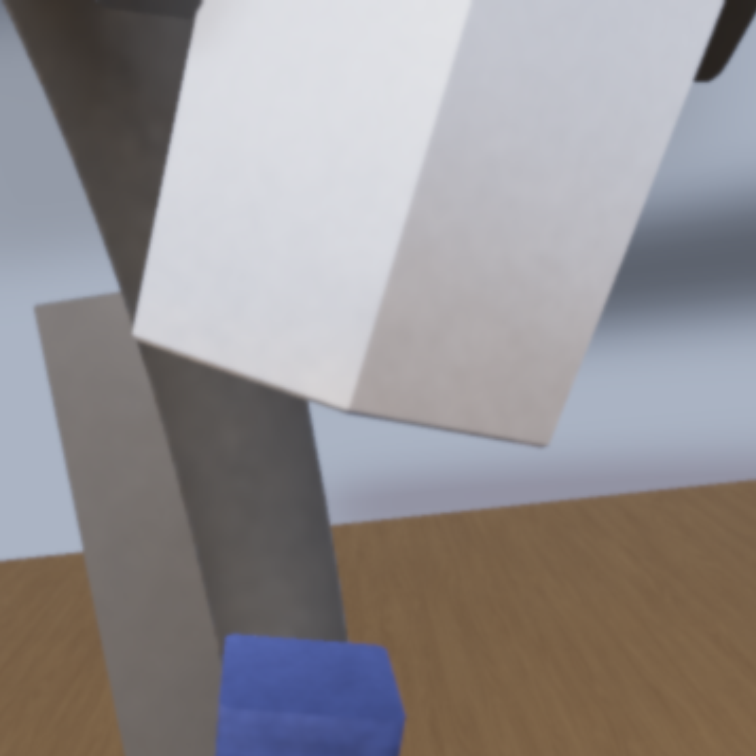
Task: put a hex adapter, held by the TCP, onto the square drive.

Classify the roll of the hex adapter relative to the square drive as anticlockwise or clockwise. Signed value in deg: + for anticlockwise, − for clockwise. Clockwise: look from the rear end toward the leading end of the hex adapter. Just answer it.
-2
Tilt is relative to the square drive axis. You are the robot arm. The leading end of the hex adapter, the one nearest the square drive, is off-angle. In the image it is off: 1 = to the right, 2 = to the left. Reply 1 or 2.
2
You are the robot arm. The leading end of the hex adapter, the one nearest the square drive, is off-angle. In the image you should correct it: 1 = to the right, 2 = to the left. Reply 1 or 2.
1
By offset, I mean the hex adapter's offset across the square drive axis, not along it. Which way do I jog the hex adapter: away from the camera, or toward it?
toward
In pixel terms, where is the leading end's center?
[335, 379]
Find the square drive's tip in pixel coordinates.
[308, 674]
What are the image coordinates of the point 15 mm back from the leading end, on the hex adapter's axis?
[405, 140]
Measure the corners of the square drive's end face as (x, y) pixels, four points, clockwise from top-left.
[226, 633], [385, 645], [407, 722], [218, 707]
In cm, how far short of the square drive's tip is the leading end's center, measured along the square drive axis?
2.1 cm
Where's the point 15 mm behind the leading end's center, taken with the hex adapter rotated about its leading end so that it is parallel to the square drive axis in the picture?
[362, 132]
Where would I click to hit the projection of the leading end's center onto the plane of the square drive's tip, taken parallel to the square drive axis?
[306, 649]
